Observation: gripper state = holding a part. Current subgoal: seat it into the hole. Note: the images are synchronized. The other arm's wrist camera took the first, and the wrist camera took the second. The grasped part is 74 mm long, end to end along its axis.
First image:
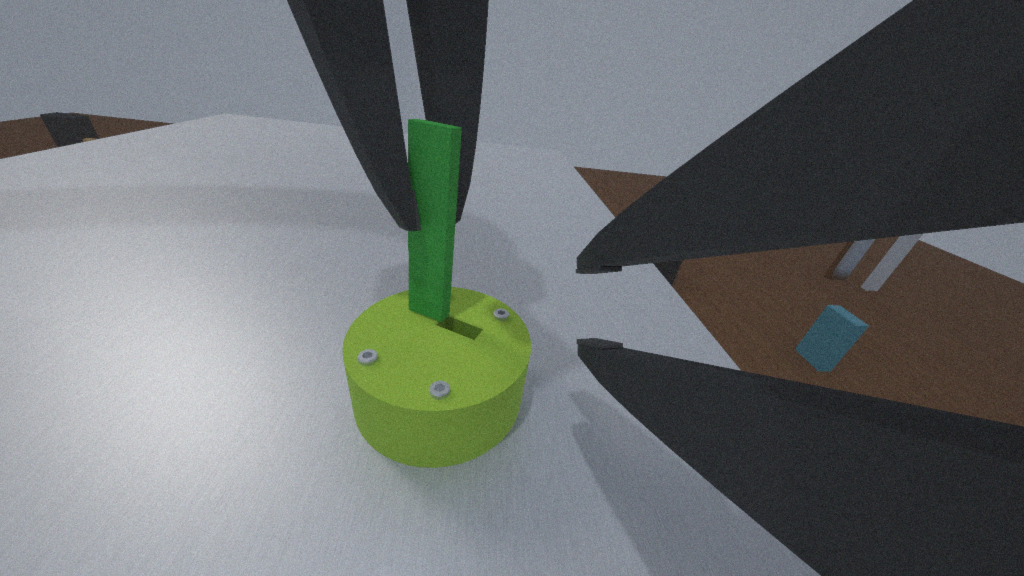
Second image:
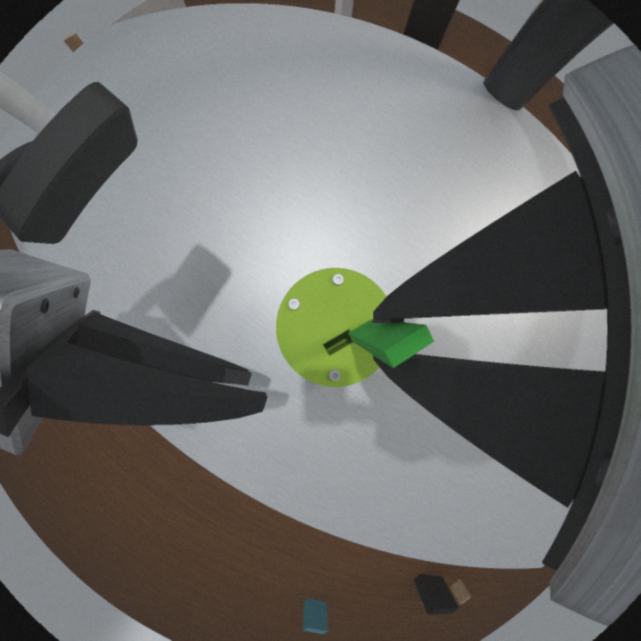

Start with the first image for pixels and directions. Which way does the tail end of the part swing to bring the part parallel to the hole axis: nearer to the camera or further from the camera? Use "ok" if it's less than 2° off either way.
Nearer
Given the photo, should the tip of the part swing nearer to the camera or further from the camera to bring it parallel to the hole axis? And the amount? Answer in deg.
Further, 3°
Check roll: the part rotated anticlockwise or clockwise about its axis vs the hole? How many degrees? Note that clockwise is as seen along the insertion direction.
0°
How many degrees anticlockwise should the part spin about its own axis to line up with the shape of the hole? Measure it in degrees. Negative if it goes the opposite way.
0
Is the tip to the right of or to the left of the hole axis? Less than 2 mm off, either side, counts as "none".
Left
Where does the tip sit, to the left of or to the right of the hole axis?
Left
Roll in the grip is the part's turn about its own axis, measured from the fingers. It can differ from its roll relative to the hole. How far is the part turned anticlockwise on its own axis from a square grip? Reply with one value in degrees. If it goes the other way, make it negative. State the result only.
30
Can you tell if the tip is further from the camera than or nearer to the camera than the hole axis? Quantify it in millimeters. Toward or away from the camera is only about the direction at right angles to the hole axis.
Further, 9 mm
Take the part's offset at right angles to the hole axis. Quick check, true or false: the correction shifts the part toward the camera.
True
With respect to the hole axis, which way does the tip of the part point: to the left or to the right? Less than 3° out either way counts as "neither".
neither
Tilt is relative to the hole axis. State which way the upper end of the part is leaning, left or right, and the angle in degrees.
Right, 2 degrees
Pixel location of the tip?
[429, 312]
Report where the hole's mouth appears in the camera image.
[459, 326]
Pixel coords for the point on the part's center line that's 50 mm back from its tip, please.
[432, 197]
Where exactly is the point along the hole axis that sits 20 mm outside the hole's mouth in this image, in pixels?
[461, 285]
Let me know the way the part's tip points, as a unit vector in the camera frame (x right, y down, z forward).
[-0.14, 0.86, 0.48]
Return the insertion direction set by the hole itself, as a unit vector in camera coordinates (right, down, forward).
[-0.12, 0.84, 0.53]
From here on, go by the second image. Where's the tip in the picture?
[362, 330]
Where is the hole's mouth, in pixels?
[339, 342]
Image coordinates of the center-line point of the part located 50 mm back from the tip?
[387, 338]
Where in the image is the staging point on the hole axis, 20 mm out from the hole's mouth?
[342, 345]
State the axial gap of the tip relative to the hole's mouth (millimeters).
0 mm
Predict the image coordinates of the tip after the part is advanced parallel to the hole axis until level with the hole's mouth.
[362, 330]
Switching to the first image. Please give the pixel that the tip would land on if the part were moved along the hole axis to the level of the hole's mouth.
[429, 313]
